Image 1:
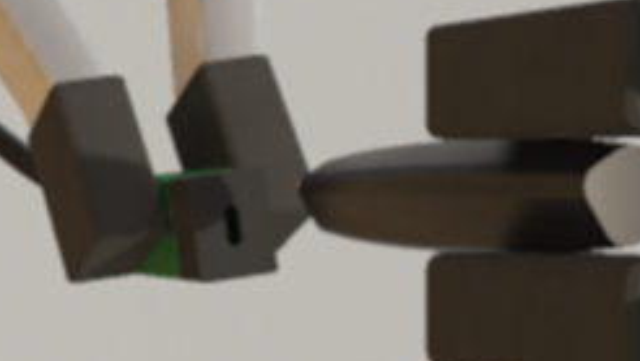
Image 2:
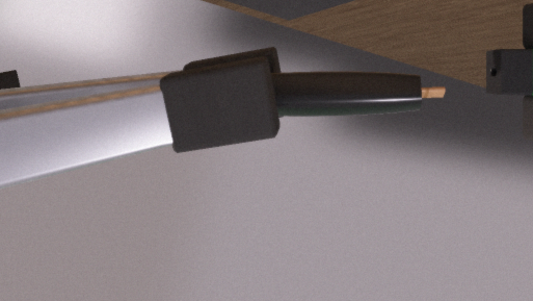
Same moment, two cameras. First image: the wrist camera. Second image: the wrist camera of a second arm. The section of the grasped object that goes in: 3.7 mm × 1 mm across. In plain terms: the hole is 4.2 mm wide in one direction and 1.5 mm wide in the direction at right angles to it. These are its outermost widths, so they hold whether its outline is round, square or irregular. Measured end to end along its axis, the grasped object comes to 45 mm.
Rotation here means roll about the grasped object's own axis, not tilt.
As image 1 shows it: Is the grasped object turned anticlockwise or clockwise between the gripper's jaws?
anticlockwise
